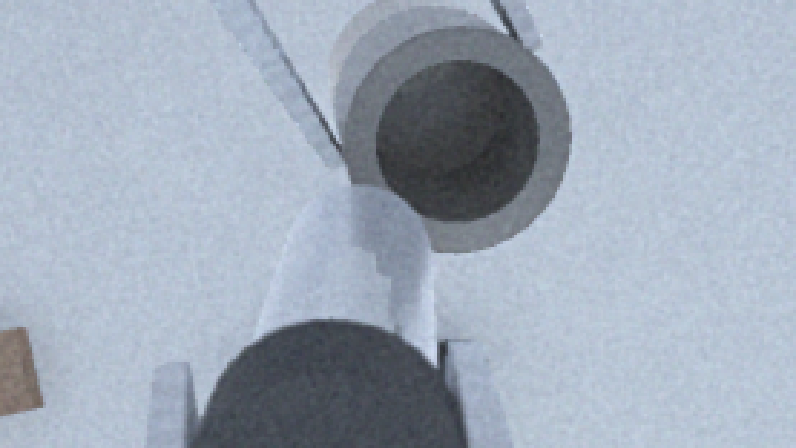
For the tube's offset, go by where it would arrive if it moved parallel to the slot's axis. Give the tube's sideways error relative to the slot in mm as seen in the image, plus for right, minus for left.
-13.5 mm
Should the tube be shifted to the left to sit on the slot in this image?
No
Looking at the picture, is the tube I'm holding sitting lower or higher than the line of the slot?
lower
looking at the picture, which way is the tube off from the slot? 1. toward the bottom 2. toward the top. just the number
1
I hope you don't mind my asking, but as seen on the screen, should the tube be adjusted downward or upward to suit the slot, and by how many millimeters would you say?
Upward, 11.7 mm
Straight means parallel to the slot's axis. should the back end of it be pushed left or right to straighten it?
right
